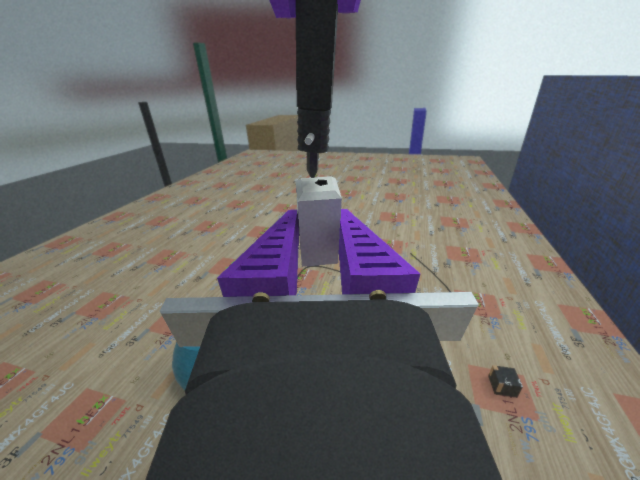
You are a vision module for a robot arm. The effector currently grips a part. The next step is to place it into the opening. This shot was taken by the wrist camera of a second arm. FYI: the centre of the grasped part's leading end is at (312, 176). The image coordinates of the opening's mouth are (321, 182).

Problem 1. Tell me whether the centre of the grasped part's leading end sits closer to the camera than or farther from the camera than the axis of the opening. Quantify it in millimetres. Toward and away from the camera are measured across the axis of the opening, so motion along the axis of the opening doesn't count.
1 mm farther
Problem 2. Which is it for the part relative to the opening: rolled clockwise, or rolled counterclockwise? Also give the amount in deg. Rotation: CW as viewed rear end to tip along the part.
Can't tell exactly from this view: somewhere between 23° clockwise and 16° counterclockwise. A closer look or another angle would help.
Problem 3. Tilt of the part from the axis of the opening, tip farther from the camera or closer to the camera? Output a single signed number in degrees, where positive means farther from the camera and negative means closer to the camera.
-3
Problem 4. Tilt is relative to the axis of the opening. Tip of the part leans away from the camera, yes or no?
No
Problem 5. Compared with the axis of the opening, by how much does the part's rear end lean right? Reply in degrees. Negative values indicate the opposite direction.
3
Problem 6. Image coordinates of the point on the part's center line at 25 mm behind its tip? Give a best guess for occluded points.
(314, 113)
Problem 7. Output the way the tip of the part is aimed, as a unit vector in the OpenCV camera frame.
[-0.04, 0.78, 0.63]
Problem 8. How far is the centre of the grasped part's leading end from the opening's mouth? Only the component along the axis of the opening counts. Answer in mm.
2 mm
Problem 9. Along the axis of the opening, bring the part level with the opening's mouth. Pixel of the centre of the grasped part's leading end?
(312, 181)
